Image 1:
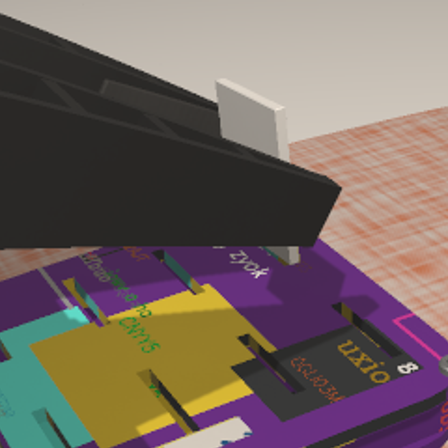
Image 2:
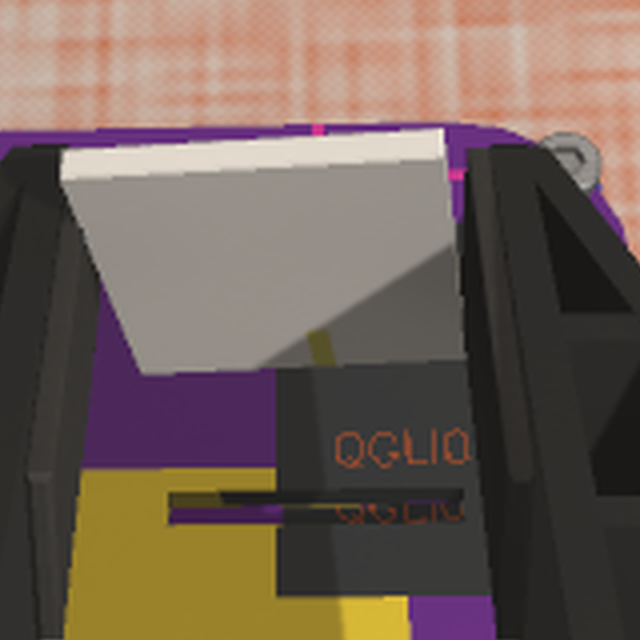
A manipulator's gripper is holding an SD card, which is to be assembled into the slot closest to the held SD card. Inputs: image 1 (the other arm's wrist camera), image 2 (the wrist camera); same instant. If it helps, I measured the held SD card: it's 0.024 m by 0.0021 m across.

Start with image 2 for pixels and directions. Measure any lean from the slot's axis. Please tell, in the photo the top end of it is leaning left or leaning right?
left
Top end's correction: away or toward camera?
away
